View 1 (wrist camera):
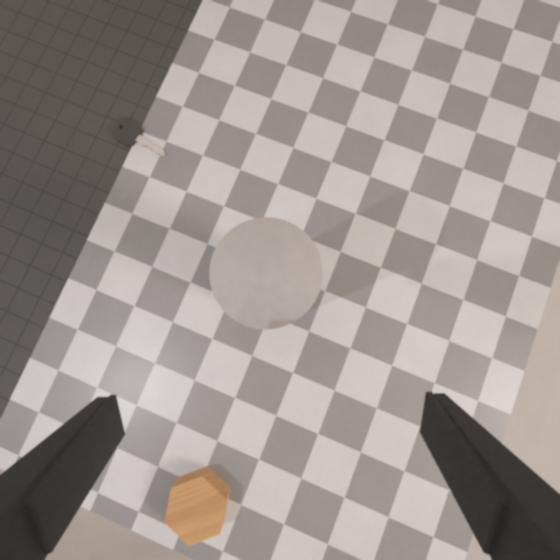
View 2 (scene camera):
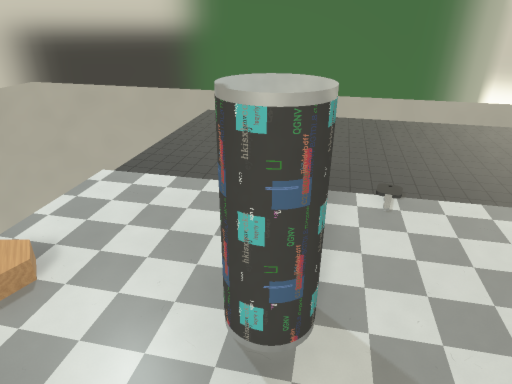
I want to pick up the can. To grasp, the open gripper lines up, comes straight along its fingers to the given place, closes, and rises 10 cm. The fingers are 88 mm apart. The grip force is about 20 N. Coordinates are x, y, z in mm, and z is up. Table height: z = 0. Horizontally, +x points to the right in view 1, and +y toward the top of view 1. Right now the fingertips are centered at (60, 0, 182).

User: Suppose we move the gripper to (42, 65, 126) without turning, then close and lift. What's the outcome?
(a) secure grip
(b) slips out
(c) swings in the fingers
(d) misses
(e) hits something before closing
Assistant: a

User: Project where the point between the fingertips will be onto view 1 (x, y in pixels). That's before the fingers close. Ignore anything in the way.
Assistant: (240, 241)

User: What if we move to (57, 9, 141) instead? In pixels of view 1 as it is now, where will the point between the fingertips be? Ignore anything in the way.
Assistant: (267, 362)

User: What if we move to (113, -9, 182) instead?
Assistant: (453, 448)
